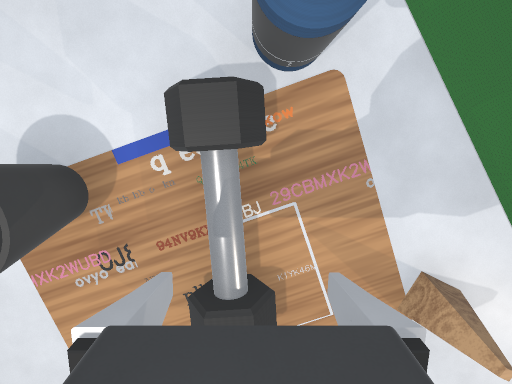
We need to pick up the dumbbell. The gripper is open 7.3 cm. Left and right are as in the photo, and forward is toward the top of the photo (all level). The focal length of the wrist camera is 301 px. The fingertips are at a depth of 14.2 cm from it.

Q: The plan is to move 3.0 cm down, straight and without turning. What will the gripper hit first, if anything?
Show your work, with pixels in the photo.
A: Path of the gripper's tip: (250, 283) to (250, 257)
Height above the table: 9.2 cm to 6.2 cm
Nothing is in the way.
Answer: Nothing

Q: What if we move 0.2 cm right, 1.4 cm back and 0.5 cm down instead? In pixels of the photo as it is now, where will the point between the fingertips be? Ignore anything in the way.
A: (254, 305)

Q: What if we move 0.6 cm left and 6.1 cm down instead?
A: (242, 238)

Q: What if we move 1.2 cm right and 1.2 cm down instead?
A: (275, 272)

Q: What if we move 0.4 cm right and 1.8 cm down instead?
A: (257, 266)
